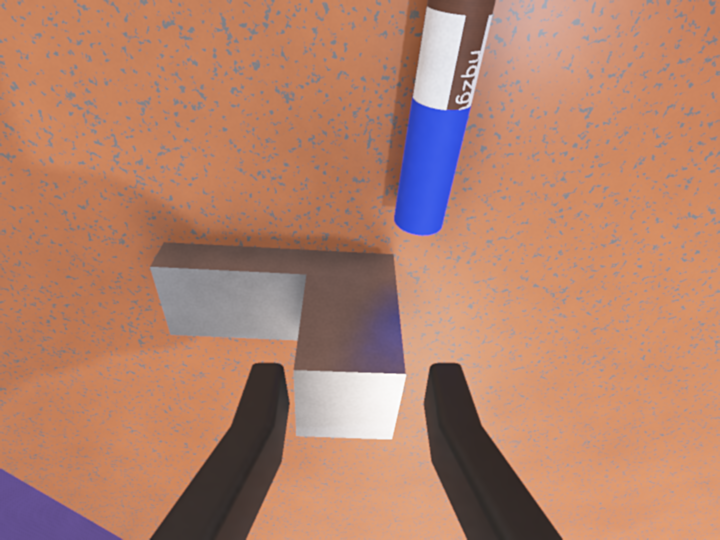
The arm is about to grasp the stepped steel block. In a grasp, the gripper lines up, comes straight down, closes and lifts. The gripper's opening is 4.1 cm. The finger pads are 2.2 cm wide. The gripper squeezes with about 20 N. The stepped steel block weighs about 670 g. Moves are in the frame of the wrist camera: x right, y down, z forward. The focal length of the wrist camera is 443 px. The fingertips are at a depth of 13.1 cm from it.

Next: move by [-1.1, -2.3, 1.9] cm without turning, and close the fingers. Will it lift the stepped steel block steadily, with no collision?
No.

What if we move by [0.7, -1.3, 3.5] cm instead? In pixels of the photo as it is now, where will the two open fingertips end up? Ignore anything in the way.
[321, 327] and [430, 327]

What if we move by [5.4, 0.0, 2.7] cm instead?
[450, 366] and [564, 366]

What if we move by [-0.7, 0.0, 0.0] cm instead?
[262, 386] and [401, 385]

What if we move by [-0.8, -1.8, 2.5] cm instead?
[275, 316] and [392, 316]
